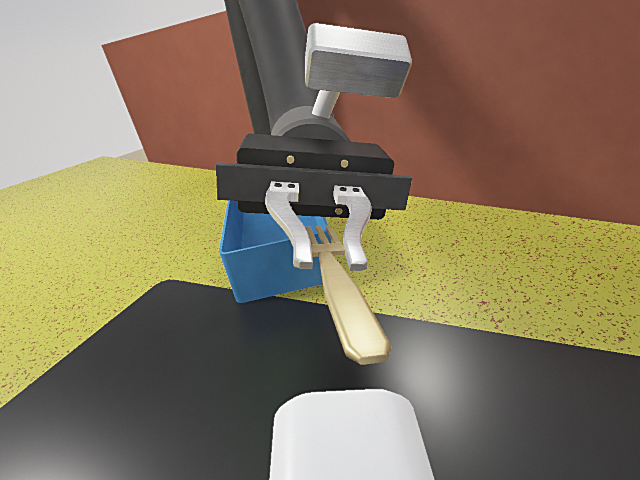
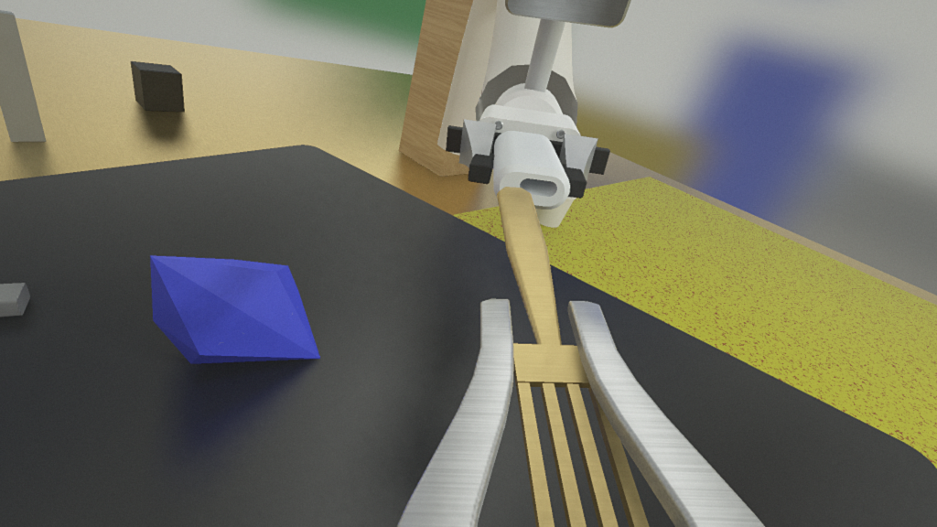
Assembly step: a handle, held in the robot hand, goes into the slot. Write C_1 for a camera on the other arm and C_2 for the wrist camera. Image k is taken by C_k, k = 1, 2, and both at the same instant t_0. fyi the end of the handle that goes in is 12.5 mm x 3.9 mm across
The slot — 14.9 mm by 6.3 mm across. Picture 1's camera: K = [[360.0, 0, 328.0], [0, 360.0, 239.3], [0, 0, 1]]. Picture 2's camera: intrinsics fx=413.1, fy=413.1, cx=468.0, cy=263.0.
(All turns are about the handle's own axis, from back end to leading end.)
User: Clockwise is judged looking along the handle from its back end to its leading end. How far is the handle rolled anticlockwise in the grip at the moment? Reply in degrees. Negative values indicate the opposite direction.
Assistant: -5
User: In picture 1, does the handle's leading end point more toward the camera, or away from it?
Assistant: toward
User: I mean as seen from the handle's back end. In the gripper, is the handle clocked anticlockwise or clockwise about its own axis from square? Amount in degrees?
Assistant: clockwise, 5°
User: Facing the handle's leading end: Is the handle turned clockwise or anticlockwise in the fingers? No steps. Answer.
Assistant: anticlockwise
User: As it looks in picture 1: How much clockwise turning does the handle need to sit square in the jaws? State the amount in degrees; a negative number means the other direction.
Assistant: +5
